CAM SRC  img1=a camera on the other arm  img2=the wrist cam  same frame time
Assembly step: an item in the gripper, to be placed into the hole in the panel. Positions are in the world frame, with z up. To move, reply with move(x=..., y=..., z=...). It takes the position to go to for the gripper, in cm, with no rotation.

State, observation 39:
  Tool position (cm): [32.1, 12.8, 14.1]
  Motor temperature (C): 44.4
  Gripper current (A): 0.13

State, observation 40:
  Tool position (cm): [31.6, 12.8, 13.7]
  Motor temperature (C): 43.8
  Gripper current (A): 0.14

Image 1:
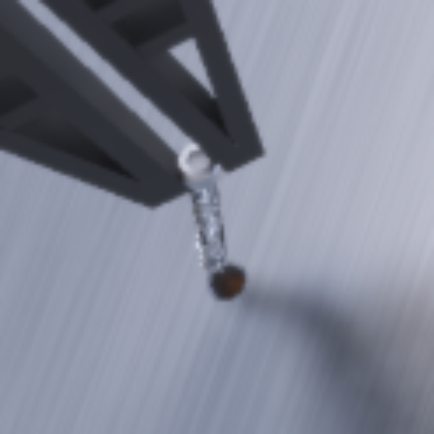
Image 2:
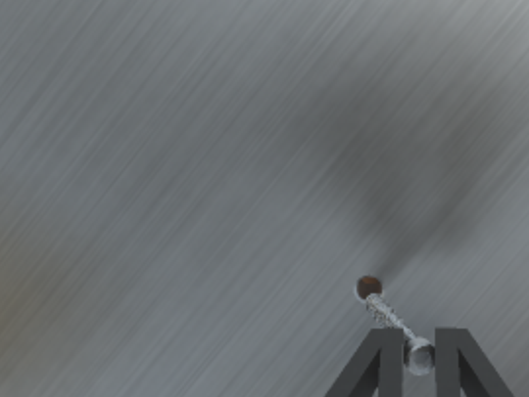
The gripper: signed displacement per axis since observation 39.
[-0.5, 0.0, -0.4]
